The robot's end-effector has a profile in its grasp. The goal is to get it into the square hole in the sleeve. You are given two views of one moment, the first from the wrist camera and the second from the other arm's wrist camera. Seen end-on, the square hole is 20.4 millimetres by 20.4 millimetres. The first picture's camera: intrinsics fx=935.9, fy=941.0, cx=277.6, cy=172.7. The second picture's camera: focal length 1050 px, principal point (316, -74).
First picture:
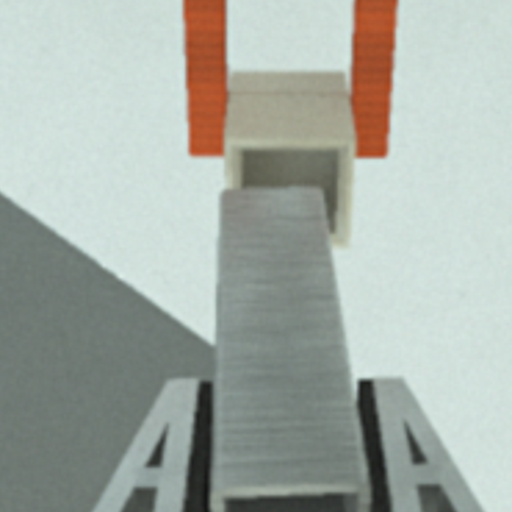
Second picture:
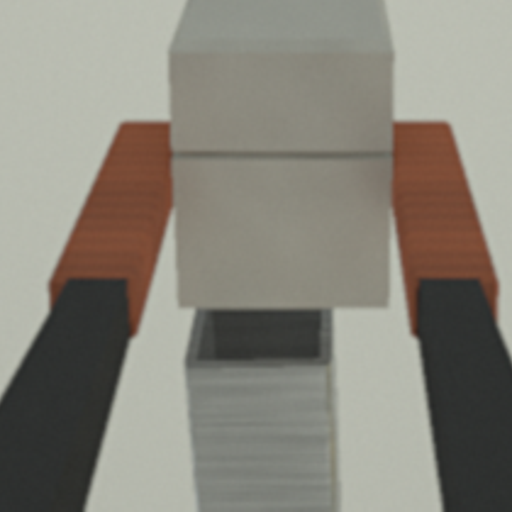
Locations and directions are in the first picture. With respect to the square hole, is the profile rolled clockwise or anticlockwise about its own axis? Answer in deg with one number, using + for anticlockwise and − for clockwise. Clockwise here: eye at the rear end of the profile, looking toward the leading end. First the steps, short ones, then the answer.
Across its leading end, its midline runs from (221, 233) to (322, 230)
Matched to the square hole, that would run from (221, 232) to (322, 231)
So it's rolled about 1° anticlockwise
Final answer: 1

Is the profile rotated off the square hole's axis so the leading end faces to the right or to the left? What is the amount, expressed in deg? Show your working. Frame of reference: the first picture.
Leading end at (271, 231)
50 mm back along its center line: (283, 411)
If it were straight, that would be at (270, 412)
The difference has a component of 12.8 px to the right
At about 6.64 px/mm, that's 12.8 / 6.64 = 1.9 mm
Its rear end leans asin(1.9 / 50) = 2° that way, so its leading end points to the left
Final answer: left, 2°
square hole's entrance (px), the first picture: (289, 195)
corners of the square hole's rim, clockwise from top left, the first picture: (239, 151), (340, 152), (336, 237), (240, 237)
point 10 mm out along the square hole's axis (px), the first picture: (289, 221)
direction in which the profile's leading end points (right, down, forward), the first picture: [-0.04, -0.48, 0.88]
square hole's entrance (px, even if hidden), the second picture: (286, 251)
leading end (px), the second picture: (262, 321)
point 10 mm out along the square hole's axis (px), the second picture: (287, 314)
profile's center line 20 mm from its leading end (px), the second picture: (269, 439)
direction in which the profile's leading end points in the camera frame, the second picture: [-0.04, -0.97, -0.26]
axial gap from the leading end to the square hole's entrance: 11.9 mm
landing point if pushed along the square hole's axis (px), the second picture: (261, 246)
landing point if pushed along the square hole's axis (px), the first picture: (272, 200)

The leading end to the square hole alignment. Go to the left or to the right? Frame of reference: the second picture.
right

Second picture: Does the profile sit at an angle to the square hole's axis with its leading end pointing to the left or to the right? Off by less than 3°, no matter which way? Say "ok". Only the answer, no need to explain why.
ok
